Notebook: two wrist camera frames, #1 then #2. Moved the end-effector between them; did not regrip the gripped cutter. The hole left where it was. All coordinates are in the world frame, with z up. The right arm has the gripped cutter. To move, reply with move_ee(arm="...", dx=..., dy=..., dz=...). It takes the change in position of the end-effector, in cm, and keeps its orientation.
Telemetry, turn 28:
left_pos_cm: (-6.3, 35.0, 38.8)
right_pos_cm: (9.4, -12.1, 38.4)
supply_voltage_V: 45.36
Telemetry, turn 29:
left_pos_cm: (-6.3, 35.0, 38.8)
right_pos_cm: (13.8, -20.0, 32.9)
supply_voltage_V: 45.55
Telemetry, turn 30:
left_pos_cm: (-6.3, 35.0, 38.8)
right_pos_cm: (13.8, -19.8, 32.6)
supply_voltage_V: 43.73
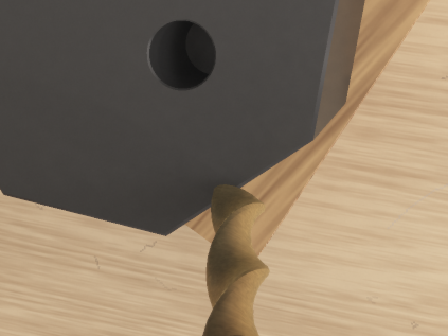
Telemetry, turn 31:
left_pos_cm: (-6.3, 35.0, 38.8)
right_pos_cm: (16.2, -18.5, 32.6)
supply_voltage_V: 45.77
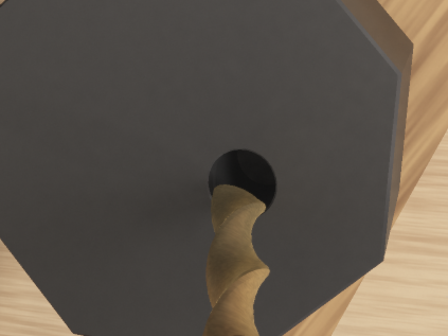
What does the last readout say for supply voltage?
45.77 V

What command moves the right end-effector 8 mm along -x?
move_ee(arm="right", dx=-0.8, dy=0.0, dz=0.0)
